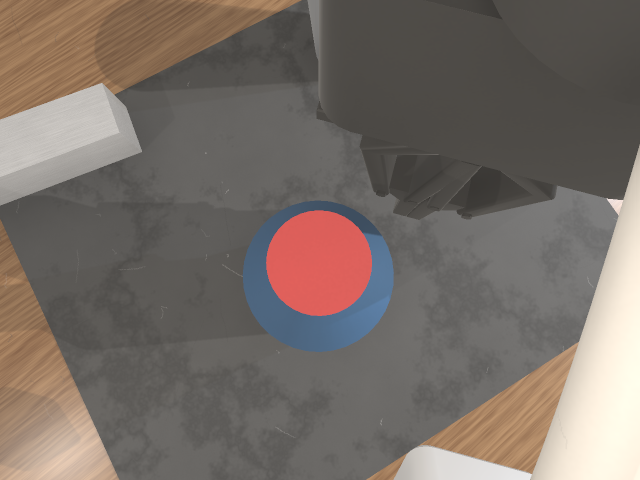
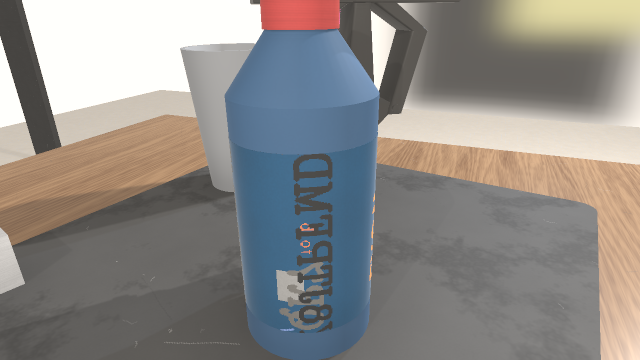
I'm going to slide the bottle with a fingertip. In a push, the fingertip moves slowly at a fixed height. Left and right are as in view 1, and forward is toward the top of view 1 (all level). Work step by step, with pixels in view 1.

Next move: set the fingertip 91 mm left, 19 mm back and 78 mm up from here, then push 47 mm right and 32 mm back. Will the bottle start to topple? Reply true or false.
Center of mass: (318, 279)
Path: (200, 193) to (340, 289)
The push is 130 mm up, and the edge of the base is 29 mm past the center of mass.
Tipping takes table friction over about 0.2, and most tables have more.
Answer: true
